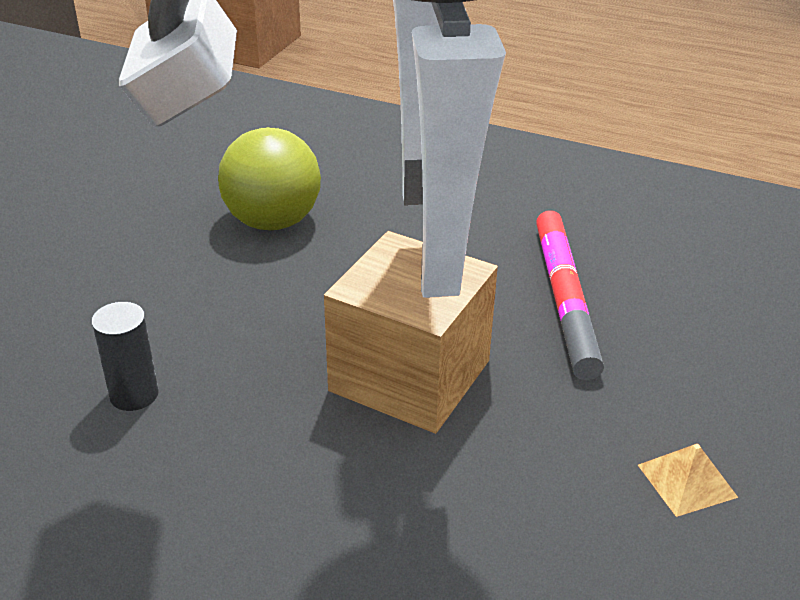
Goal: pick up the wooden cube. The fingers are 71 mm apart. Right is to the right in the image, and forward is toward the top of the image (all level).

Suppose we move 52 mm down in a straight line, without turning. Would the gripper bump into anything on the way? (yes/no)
yes
